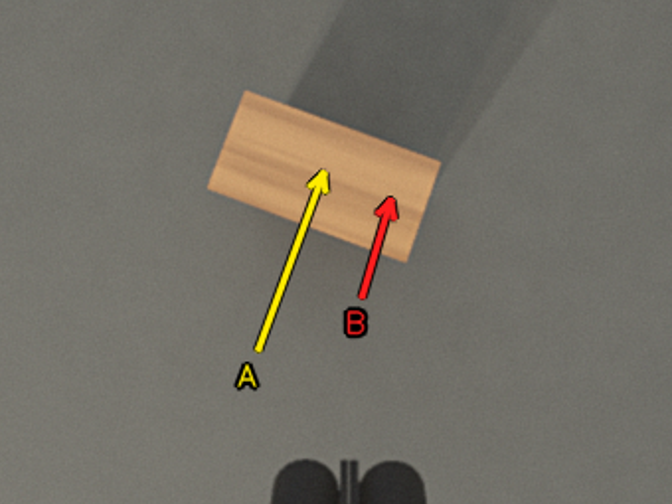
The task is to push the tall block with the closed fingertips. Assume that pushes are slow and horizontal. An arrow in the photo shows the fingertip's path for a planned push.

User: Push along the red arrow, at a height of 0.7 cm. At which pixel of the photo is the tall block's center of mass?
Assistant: (327, 184)

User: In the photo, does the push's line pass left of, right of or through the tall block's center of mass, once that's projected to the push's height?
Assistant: Right of it

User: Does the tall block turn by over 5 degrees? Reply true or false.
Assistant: true
